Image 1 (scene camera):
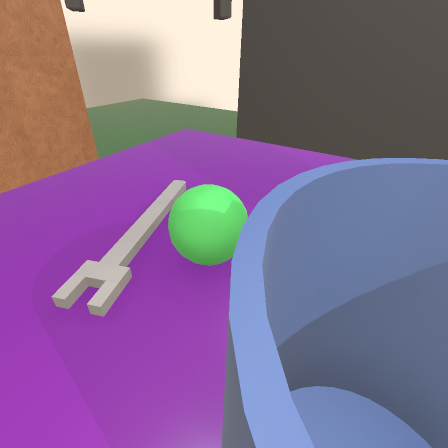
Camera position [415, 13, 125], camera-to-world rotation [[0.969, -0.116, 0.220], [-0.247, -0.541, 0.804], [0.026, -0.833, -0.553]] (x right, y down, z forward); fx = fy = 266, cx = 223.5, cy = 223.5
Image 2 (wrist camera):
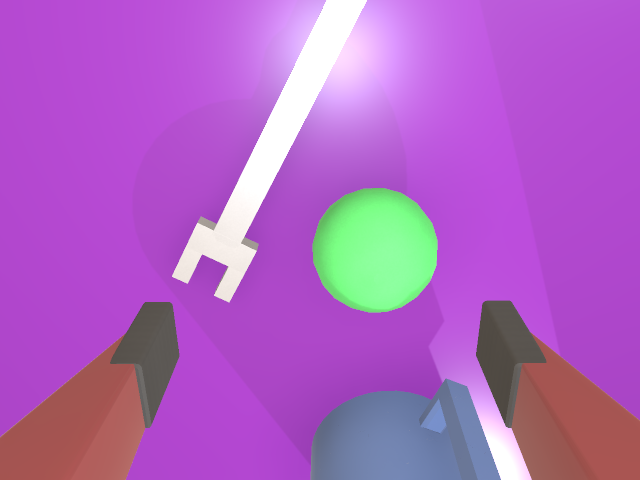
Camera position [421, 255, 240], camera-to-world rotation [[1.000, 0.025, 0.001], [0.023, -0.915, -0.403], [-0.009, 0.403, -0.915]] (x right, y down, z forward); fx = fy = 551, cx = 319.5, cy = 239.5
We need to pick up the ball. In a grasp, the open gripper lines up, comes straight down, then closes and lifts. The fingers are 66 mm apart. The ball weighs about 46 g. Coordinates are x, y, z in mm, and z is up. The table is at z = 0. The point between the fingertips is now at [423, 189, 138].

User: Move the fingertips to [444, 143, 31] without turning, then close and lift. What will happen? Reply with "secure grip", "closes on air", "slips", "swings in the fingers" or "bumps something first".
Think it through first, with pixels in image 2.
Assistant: Open fingertips: [294, 284] and [449, 283]
Their height above the table: 31 mm
Way in: clear.
The fingers overlap it by 20 mm from their tips.
Width at the pads: 48 mm
Once gripped, the pads press on it about 20° from head-on.
Weight: about 46 g
Center of mass: [374, 250], 14 mm horizontally from the middle of where it's gripped
The pads can hold that.
Answer: secure grip

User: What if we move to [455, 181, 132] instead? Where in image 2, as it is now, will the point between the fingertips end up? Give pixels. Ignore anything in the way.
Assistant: [461, 347]

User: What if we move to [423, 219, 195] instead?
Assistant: [337, 391]
